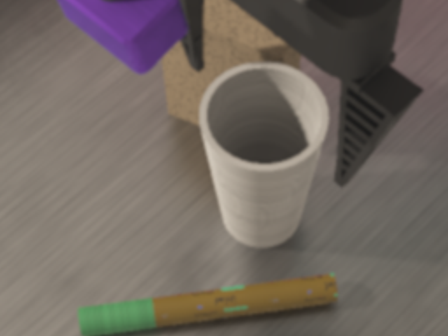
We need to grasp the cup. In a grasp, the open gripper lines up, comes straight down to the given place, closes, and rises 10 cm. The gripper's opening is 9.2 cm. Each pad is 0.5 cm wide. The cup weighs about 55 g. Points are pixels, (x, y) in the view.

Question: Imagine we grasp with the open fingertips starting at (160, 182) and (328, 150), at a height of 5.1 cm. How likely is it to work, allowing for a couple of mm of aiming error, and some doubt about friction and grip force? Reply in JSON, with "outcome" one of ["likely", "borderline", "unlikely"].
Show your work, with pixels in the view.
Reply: Way in: clear.
The fingers overlap it by 4.8 cm from their tips.
Width at the pads: 6.1 cm
Once gripped, the pads press on it head-on.
Weight: about 55 g
Center of mass: (262, 169), 0.2 cm horizontally from the middle of where it's gripped
The pads can hold that.
Answer: {"outcome": "likely"}
